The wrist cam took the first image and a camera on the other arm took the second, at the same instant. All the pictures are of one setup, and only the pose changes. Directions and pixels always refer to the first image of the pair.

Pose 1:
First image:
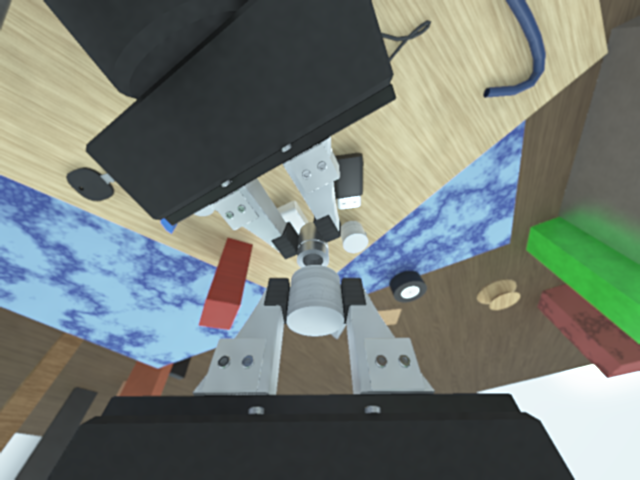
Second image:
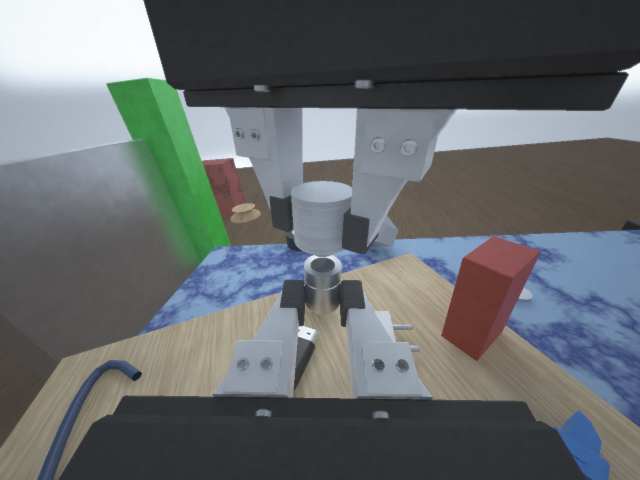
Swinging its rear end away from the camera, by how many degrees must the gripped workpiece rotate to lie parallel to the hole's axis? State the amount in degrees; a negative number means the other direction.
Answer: 0.3
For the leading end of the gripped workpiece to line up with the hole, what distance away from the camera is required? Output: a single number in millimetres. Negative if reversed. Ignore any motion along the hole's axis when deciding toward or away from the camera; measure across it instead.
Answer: -2.3
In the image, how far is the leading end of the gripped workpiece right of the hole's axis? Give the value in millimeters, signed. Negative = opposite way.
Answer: 1.4
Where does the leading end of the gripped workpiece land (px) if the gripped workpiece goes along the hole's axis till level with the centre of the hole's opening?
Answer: (315, 263)
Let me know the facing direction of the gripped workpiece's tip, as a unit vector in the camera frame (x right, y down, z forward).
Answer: [-0.01, -0.66, 0.75]

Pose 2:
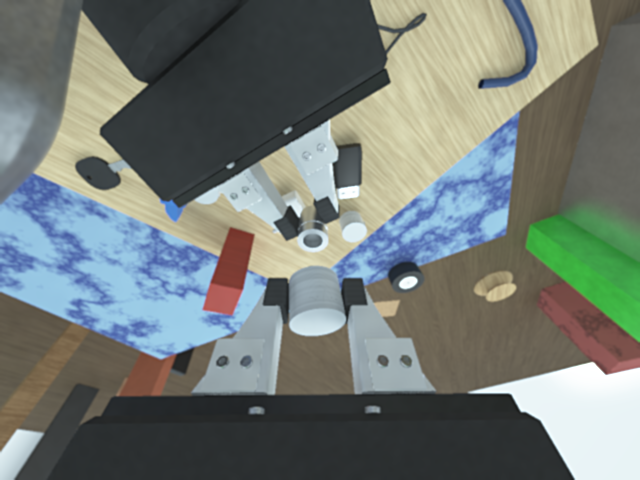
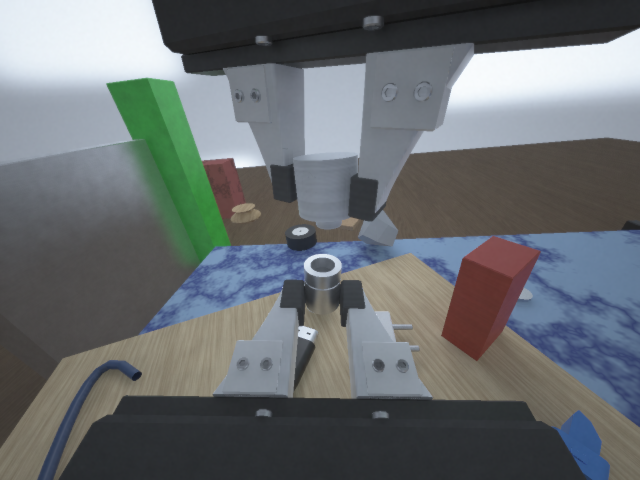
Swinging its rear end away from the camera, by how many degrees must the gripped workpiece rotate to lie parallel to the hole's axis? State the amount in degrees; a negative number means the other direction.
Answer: -2.1
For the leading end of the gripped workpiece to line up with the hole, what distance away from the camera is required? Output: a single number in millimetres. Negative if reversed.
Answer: -5.4
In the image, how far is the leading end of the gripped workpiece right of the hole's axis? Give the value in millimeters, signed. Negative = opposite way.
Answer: 0.1
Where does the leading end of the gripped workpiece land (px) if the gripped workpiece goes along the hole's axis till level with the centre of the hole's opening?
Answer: (312, 247)
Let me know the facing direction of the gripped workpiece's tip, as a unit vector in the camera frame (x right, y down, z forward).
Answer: [-0.11, -0.69, 0.72]

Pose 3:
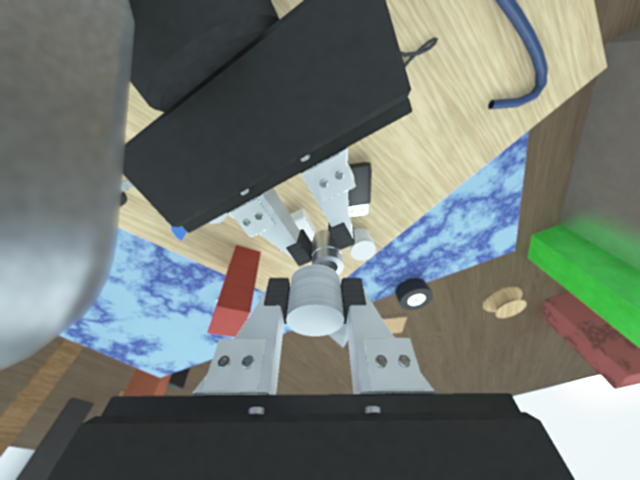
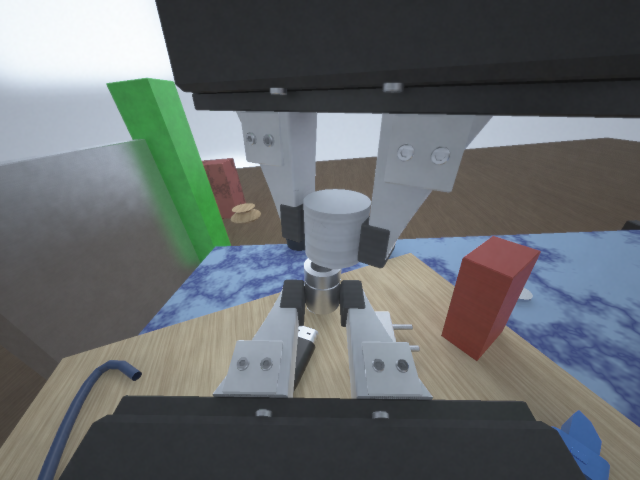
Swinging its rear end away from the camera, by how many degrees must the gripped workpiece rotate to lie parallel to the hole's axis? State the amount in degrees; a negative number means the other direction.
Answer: 0.0
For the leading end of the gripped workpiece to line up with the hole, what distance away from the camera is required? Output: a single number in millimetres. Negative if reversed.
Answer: 1.4
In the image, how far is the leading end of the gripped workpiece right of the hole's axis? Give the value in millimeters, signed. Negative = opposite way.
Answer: -6.4
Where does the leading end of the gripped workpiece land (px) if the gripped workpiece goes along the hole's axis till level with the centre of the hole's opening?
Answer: (315, 266)
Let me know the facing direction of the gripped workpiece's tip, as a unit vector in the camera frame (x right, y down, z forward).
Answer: [-0.01, -0.64, 0.77]

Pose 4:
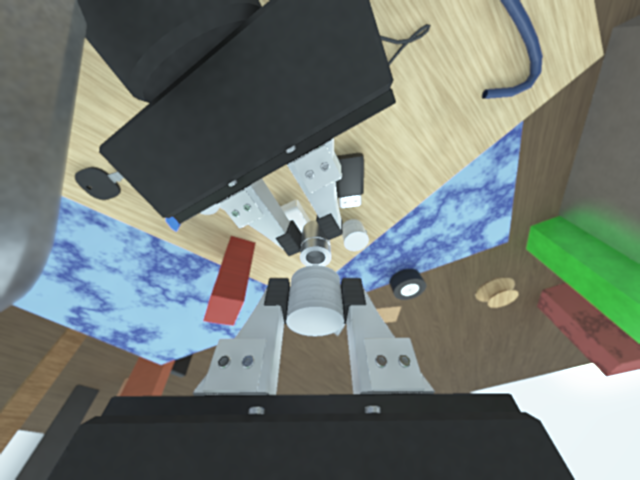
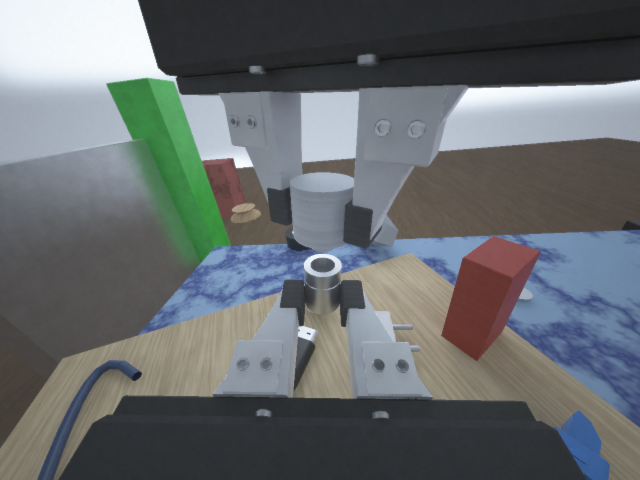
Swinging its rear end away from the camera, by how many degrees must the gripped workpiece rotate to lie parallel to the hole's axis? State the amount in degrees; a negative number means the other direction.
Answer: 0.0
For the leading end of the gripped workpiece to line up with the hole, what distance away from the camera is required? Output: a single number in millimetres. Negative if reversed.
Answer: 0.0
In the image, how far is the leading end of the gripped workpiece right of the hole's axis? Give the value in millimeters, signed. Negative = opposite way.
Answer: 0.0
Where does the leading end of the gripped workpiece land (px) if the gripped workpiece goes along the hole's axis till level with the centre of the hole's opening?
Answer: (315, 257)
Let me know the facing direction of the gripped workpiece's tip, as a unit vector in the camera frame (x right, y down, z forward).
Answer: [-0.01, -0.67, 0.75]

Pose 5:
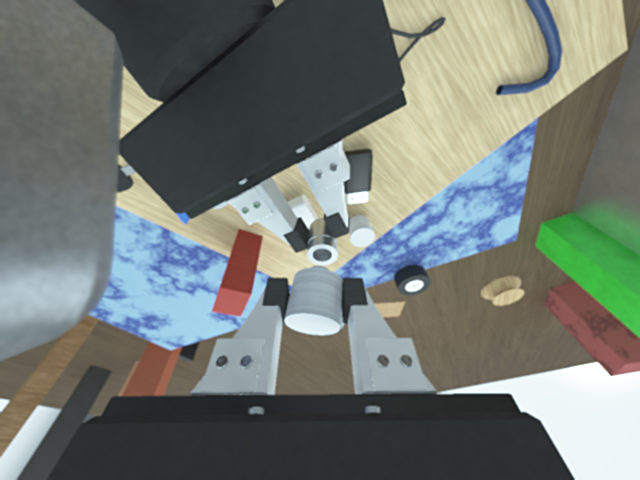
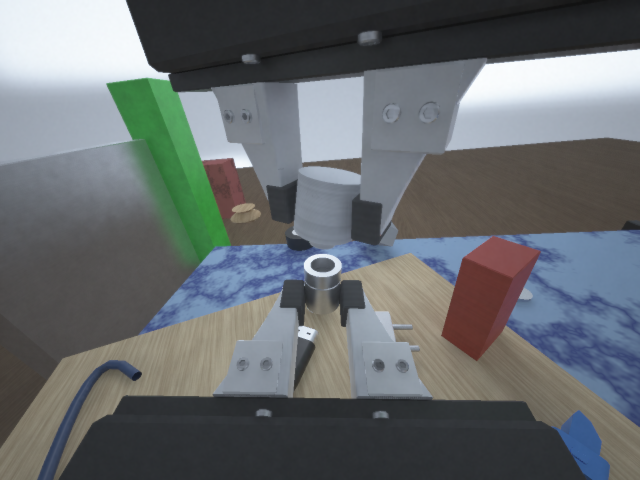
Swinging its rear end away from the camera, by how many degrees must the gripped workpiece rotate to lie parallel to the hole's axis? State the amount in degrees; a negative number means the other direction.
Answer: -6.2
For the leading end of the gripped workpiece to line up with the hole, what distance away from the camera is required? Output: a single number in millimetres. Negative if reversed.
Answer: 2.8
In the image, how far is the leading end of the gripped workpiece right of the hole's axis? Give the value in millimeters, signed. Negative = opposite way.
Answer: -1.2
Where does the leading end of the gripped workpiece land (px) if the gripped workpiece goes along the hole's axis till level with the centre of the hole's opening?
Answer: (320, 251)
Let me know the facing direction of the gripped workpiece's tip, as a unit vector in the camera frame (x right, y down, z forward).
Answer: [0.12, -0.76, 0.64]

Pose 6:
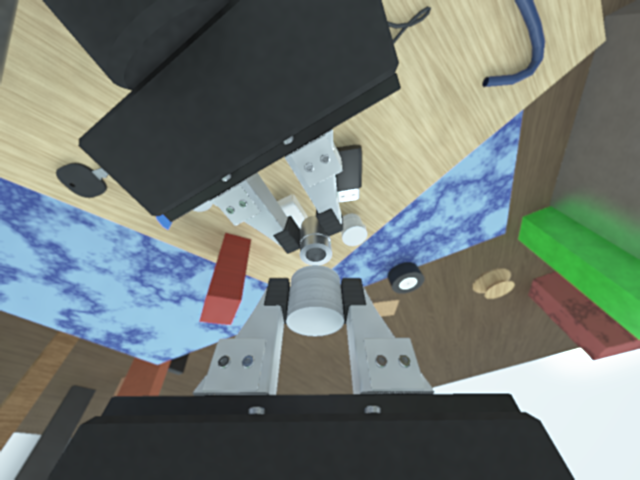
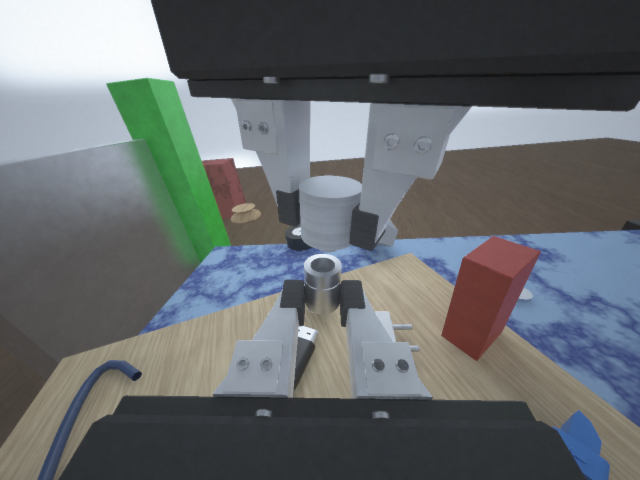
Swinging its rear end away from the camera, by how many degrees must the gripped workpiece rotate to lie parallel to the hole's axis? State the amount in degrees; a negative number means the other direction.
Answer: 1.5
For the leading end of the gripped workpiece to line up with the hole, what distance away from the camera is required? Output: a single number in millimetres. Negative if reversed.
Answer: -4.7
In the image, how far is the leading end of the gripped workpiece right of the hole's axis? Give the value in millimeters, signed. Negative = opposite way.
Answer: -0.5
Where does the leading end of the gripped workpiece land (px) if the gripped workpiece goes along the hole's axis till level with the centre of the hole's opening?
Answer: (315, 260)
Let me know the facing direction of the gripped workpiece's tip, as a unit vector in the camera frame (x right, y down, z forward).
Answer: [-0.01, -0.67, 0.75]
